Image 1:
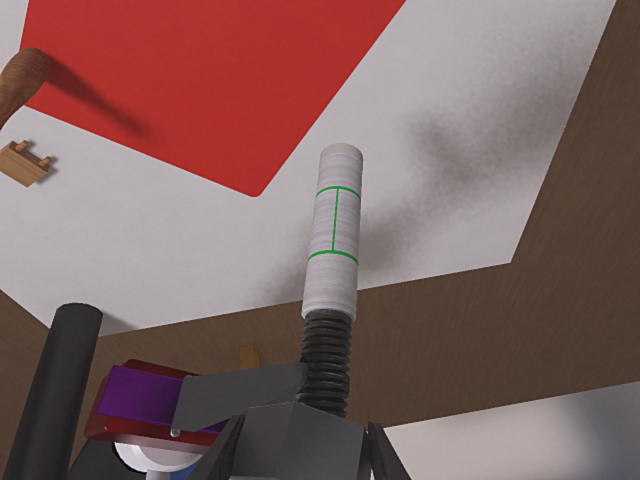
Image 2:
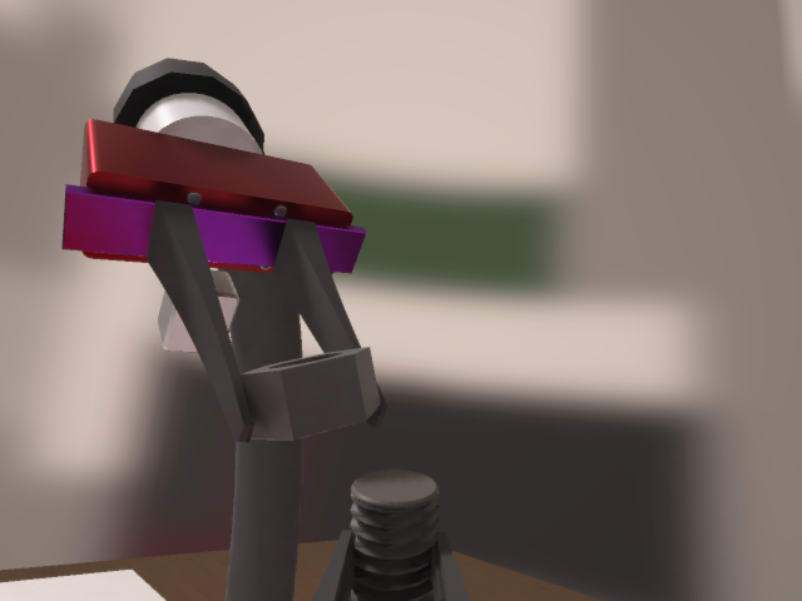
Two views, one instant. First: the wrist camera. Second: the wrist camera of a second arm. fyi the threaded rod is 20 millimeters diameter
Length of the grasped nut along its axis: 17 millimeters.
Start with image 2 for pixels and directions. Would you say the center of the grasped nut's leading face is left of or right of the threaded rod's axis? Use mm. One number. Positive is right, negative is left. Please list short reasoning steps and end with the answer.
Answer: Leading end at x=317, y=421, threaded rod at x=395, y=484
Gap along the axis ≈ 6.5 mm
Pushed straight on, it lands at x=317, y=445
Its miss has a component of 77.4 px left
Scale that way ≈ 4.07 px/mm
Offset = 77.4 / 4.07 = 19.0 mm
So: -19.0
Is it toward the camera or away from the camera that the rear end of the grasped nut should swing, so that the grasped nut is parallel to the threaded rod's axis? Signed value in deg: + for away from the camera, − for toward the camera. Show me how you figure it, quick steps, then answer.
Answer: If it were straight, the grasped nut would be seen about 75° from end-on
It's seen about 80° from end-on
Its rear end leans 80 - 75 = 5° away from the camera, so its leading end points toward the camera
So: -5
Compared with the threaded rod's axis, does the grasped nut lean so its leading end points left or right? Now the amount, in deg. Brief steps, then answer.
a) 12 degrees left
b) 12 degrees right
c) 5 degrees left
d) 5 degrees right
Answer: Leading end at x=317, y=421
10 mm back along its center line: x=311, y=385
If it were straight, that would be at x=318, y=385
The difference has a component of 7.5 px left
At about 3.71 px/mm, that's 7.5 / 3.71 = 2.0 mm
Its rear end leans asin(2.0 / 10) = 12° that way, so its leading end points right
So: b
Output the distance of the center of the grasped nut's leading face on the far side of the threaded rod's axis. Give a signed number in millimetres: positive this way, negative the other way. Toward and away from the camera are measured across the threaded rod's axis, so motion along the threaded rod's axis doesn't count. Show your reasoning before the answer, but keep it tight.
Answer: Image 2: leading end at x=317, y=421, threaded rod at x=395, y=484
Image 1: leading end at x=312, y=428, threaded rod at x=319, y=422
Let g be the gap along the axis, d the offset away from image 2's camera, and s the offset to the right in image 2
s ≈ -19.0 mm
In image 2 it looks 15.8 mm out along the axis: 0.93 g + 0.37 d + 0.03 s = 15.8
In image 1 it looks -1.9 mm across the axis (right is positive): 0.51 d + 0.86 s = -1.9
Solving: g = 6.3 mm, d = 28.3 mm
So: 28.3
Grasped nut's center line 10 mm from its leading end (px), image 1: x=303, y=468
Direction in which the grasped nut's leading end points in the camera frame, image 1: [0.22, -0.72, 0.65]
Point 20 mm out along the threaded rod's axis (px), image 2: x=396, y=394
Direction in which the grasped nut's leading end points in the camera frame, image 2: [0.19, 0.98, -0.02]
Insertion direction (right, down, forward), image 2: [-0.02, 1.00, 0.03]
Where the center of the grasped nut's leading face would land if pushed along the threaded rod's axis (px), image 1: x=314, y=403
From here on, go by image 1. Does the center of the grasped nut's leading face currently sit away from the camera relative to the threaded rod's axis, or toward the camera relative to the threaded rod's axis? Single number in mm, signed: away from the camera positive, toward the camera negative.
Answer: -34.0
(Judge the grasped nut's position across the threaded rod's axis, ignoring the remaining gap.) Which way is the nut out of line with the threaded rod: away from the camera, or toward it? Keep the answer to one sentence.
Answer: It is out of line toward the camera.
